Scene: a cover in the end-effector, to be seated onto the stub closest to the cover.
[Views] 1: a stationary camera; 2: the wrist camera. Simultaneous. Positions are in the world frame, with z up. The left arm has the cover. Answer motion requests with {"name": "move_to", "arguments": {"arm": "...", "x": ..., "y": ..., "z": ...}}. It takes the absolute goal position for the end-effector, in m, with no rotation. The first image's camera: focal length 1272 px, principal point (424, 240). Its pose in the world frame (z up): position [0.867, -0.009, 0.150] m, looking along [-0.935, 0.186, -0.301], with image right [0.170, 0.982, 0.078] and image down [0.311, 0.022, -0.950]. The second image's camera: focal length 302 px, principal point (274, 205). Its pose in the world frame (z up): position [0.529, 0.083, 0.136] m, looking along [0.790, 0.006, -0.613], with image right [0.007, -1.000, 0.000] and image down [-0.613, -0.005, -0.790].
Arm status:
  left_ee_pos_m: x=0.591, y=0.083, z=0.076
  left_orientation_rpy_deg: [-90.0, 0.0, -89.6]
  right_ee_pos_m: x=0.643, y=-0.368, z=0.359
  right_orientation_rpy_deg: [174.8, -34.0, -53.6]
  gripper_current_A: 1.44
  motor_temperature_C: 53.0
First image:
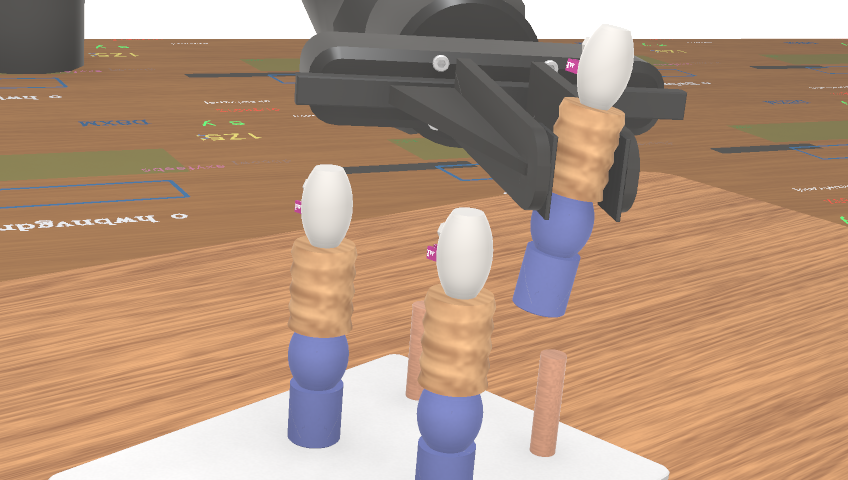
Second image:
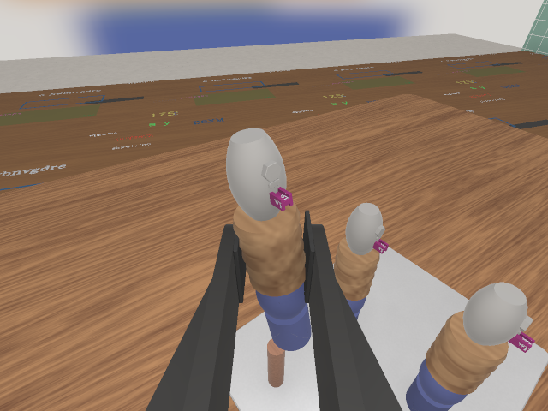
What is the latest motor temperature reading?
53.0 C
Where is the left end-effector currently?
x=0.591, y=0.083, z=0.076
